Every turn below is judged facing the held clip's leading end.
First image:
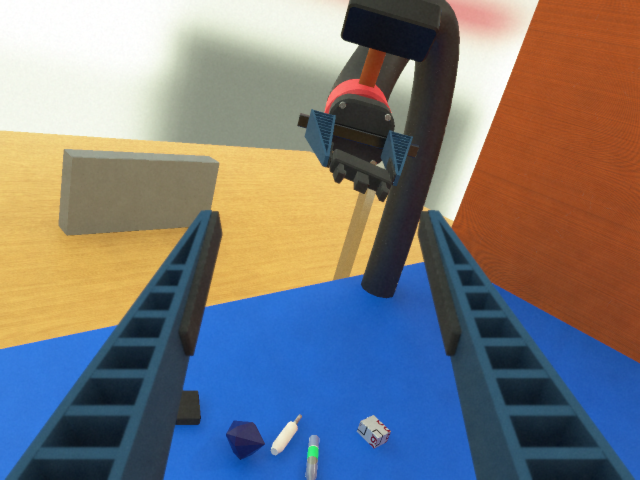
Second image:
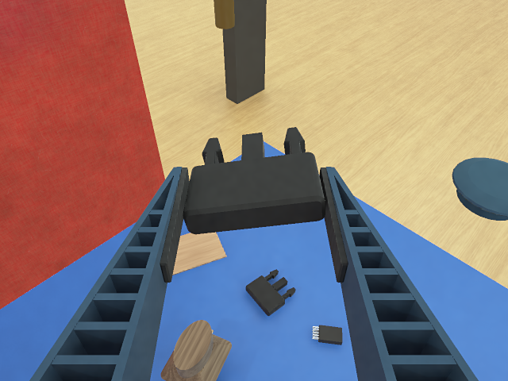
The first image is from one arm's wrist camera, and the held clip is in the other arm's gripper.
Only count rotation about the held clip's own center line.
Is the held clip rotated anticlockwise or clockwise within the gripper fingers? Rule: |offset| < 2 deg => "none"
Clockwise
